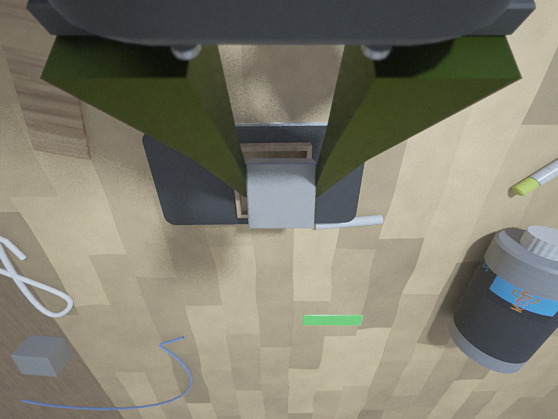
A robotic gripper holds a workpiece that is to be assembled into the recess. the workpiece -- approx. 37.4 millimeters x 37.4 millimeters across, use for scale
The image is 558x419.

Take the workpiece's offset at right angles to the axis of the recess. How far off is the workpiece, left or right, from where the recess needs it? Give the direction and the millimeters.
6.1 mm right

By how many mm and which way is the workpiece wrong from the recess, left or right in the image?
6.1 mm right

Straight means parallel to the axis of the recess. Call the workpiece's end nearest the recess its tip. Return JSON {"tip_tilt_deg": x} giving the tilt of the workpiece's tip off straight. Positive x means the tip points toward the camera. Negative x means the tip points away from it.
{"tip_tilt_deg": -10.6}

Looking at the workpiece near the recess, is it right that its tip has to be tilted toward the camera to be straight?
Yes

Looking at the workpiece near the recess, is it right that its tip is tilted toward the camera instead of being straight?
No
